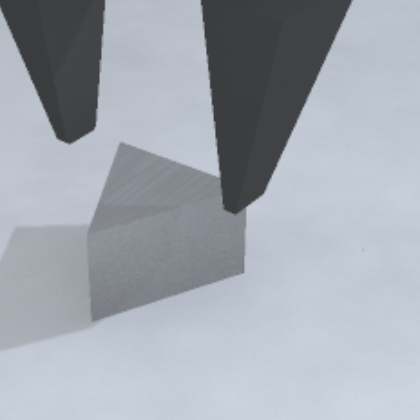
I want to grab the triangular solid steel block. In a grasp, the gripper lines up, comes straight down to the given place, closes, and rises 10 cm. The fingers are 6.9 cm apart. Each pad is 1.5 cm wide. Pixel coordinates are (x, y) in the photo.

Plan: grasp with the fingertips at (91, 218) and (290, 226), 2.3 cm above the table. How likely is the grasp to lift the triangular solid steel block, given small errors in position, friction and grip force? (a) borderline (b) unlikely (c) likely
c
